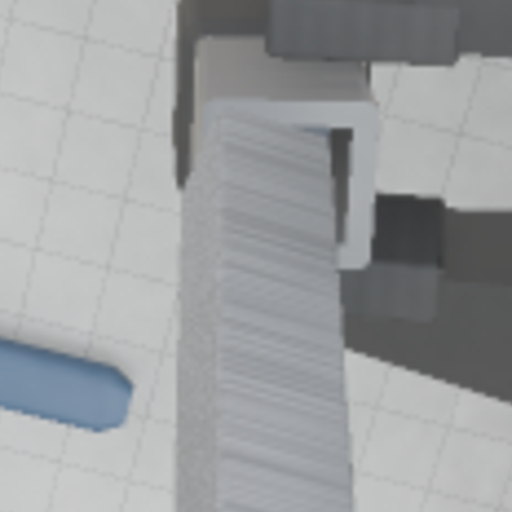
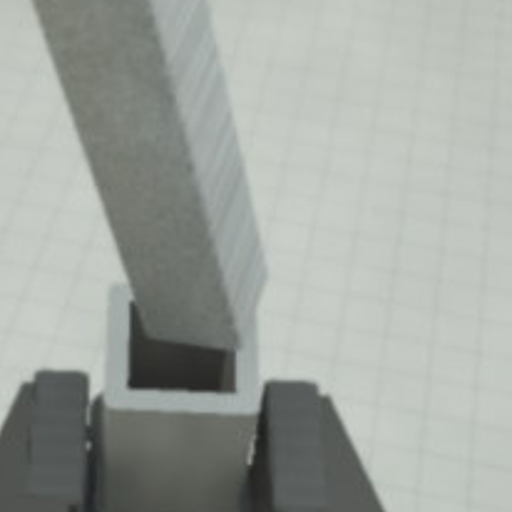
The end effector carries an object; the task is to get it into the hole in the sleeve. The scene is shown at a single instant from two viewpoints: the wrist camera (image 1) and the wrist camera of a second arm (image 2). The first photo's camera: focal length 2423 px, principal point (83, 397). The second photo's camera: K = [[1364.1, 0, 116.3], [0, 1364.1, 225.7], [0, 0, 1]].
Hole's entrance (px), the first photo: (287, 185)
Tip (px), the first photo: (254, 170)
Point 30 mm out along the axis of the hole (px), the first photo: (313, 311)
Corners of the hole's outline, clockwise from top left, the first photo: (228, 125), (352, 127), (345, 244), (223, 242)
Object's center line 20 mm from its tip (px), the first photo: (257, 308)
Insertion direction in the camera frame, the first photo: [0.01, -0.39, 0.92]
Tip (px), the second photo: (207, 303)
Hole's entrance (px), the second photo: (182, 346)
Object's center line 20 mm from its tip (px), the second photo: (168, 163)
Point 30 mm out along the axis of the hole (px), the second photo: (207, 135)
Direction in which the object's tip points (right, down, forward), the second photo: [0.22, 0.65, 0.73]
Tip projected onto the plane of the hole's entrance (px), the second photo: (204, 322)
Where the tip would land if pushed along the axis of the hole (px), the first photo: (252, 159)

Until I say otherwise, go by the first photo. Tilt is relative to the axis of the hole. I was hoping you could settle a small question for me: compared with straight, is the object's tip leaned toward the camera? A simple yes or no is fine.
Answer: Yes

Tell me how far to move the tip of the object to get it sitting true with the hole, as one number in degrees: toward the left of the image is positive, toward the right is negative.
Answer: 5°

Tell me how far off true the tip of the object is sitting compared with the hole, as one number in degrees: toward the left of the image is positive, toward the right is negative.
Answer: -5°

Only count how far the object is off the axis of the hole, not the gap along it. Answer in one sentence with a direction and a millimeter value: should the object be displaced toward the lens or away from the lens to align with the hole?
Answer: It should be displaced 2.9 mm away from the lens.

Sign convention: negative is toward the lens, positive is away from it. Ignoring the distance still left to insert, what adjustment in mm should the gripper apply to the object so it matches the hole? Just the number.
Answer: 2.9

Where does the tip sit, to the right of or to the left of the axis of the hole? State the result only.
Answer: Left

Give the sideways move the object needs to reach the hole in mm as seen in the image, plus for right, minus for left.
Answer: +2.5 mm

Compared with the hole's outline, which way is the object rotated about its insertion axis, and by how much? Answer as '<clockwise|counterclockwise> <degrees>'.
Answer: clockwise 18

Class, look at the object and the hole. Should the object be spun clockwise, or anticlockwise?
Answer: anticlockwise
